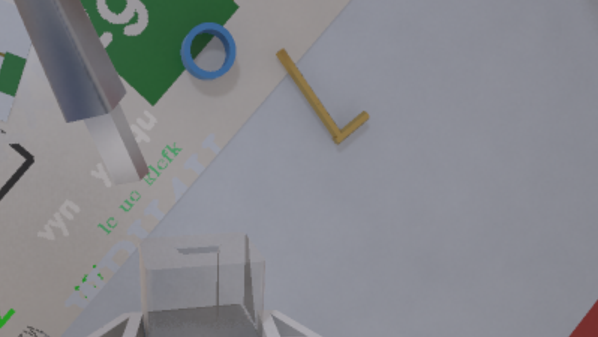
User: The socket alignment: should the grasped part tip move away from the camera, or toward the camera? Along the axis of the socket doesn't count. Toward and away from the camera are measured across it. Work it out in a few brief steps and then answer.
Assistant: Tip at [130, 179], socket at [199, 249]
Gap along the axis ≈ 13.0 mm
Pushed straight in, it lands at [133, 242]
Its miss has a component of 8.8 px away from the camera
Scale that way ≈ 1.78 px/mm
Offset = 8.8 / 1.78 = 4.9 mm
Answer: toward

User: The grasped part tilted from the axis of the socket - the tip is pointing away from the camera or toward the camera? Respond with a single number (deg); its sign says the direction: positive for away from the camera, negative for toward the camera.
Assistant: +14

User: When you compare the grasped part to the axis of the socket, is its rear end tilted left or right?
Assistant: left

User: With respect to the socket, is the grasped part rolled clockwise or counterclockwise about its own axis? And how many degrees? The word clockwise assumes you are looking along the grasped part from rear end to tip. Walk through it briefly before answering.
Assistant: Across its tip, its midline runs from [114, 181] to [147, 176]
Matched to the socket, that would run from [112, 186] to [148, 171]
So it's rolled about 29° clockwise
Answer: 29° clockwise
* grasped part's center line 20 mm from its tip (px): [85, 83]
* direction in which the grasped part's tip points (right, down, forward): [0.33, 0.77, 0.55]
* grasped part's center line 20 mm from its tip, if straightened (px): [125, 70]
